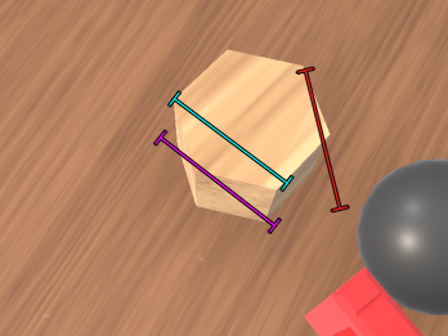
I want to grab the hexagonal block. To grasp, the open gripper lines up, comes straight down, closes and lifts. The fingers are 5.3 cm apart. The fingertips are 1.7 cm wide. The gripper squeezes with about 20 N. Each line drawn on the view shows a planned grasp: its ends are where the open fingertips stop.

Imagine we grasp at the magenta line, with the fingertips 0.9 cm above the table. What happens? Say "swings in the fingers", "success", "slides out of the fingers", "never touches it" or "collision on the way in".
success
